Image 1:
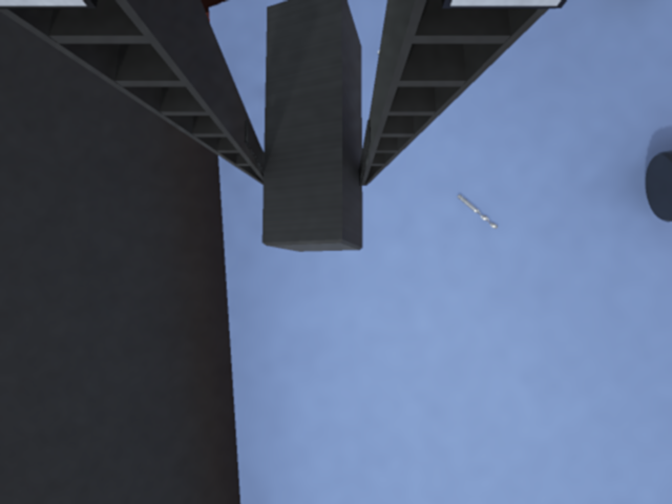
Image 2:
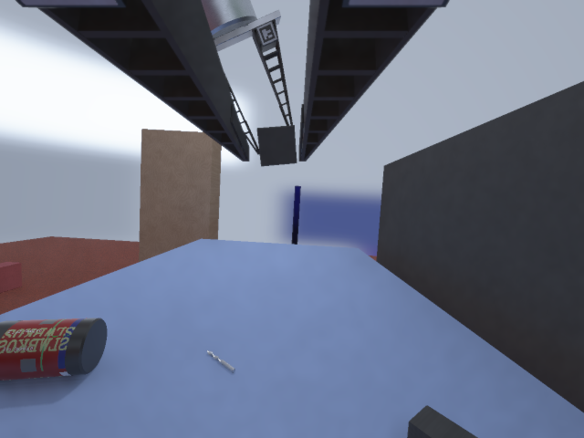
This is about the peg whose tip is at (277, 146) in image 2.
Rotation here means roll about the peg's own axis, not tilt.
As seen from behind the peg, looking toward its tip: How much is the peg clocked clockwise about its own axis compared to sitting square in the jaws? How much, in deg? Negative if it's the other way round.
-18
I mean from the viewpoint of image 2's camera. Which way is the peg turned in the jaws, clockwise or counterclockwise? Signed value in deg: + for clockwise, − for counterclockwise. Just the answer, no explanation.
18
